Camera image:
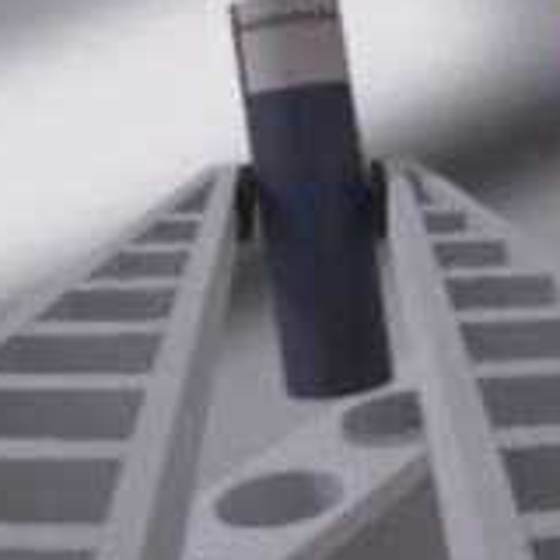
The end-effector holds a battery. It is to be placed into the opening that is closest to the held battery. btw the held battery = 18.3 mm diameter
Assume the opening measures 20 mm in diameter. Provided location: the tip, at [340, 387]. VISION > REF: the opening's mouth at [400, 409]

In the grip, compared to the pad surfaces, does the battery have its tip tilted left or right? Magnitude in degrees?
Right, 6°

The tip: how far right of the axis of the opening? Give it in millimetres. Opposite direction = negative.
-9

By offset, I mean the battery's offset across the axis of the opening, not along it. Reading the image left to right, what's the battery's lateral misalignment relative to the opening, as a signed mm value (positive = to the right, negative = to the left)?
-9 mm

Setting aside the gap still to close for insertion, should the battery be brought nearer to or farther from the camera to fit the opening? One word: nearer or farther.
farther

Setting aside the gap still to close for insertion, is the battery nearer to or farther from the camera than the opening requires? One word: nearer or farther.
nearer

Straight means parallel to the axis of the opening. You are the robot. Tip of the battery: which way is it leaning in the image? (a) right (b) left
b

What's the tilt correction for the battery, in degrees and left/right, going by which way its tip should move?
3° right

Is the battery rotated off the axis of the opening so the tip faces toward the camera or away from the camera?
Toward

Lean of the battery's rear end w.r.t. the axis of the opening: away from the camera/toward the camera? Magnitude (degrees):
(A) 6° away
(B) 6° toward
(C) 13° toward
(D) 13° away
A

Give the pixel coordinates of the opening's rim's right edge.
[457, 398]

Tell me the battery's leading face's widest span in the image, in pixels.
110 px

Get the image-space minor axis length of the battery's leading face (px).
25 px

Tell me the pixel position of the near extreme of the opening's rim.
[406, 431]

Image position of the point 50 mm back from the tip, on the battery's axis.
[296, 86]

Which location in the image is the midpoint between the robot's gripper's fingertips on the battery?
[311, 187]

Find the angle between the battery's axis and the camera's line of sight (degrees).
77°

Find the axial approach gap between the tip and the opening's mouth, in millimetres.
8 mm

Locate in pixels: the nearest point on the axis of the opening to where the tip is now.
[393, 367]

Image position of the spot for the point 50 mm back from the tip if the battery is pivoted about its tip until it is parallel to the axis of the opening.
[281, 89]

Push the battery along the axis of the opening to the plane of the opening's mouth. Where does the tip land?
[349, 430]
